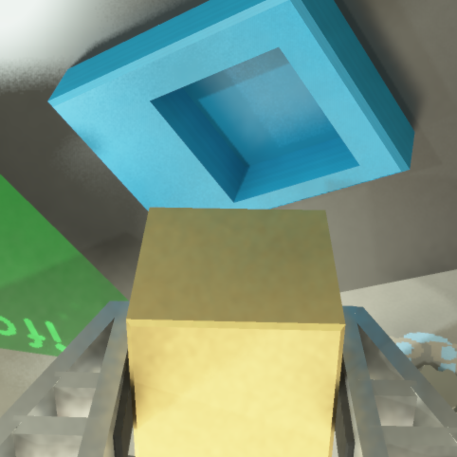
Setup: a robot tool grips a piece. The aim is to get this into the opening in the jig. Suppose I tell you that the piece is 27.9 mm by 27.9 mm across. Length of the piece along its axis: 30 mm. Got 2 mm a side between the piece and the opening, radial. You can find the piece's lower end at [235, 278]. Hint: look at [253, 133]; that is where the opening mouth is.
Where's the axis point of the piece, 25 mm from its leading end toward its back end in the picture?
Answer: [234, 381]

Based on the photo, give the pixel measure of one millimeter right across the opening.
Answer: 4.9

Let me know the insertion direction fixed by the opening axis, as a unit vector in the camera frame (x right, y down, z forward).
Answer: [0.26, -0.71, 0.66]

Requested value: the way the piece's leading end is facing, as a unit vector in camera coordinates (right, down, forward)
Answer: [0.04, -0.49, 0.87]

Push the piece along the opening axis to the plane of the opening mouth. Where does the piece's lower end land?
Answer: [282, 125]

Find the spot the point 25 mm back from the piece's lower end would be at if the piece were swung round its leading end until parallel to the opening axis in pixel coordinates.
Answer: [196, 410]

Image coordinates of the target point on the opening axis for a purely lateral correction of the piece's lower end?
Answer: [203, 283]

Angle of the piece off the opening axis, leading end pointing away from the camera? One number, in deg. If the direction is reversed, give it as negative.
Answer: 20

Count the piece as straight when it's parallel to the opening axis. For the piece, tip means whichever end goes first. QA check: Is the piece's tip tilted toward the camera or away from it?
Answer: The tip is tilted 20° away from the camera.

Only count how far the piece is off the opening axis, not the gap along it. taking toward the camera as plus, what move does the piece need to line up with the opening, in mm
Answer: -4 mm

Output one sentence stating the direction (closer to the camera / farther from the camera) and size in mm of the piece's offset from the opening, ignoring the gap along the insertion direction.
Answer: The piece is 4 mm closer to the camera.

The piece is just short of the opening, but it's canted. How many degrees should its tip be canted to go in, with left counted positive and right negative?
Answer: -9°

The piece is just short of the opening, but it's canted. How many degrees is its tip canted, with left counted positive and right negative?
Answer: +9°

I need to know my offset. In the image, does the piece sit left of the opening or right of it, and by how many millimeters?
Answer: Right of it, 5 mm

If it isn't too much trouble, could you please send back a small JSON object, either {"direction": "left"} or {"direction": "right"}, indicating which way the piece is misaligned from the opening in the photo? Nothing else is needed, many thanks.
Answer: {"direction": "right"}

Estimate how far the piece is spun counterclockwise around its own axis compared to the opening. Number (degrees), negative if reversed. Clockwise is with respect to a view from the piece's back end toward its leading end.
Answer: -33

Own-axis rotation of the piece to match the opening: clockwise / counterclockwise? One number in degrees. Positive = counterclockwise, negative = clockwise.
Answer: 33
